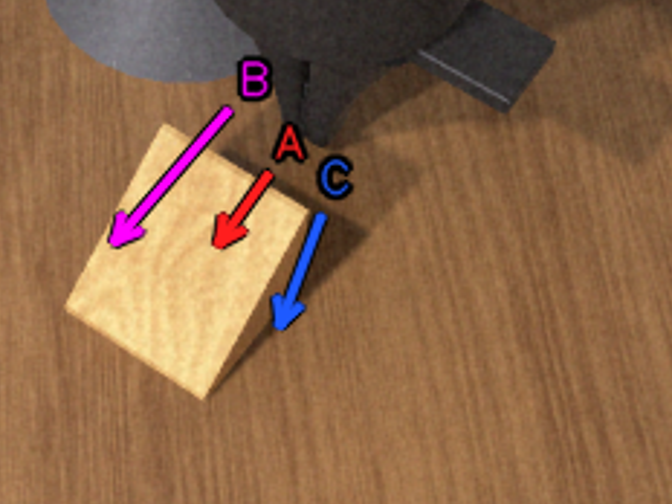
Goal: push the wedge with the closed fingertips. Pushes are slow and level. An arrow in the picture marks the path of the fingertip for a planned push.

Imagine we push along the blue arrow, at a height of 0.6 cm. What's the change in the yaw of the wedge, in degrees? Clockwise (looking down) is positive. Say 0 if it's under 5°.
45
